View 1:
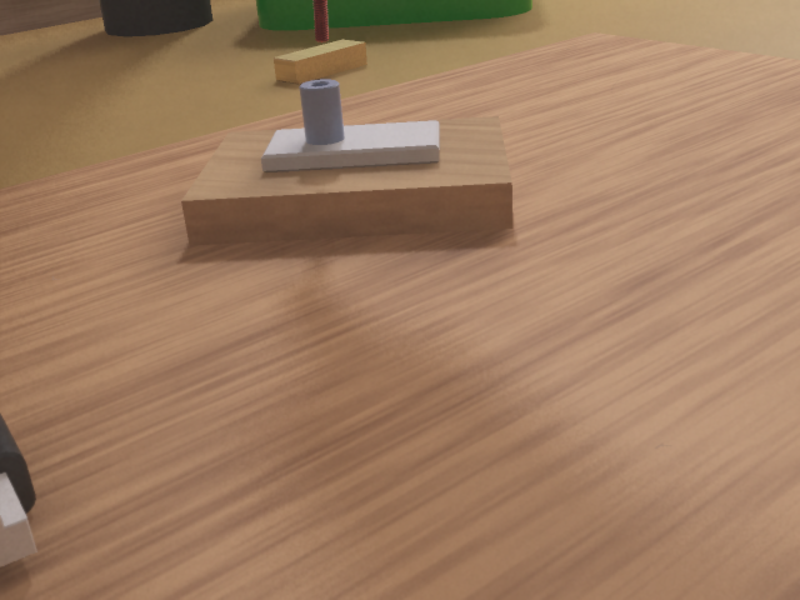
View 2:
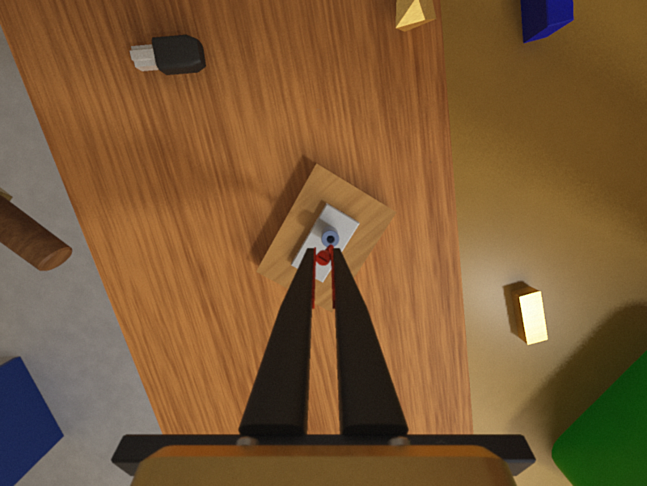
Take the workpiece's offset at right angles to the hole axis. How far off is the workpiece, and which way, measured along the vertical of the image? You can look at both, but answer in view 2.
2 mm toward the bottom

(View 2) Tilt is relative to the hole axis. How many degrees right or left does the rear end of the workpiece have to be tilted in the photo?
11° right.

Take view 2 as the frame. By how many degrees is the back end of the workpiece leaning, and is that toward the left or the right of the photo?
11°, toward the left.

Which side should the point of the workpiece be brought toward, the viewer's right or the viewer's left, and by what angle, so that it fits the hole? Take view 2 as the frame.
The viewer's left, 11°
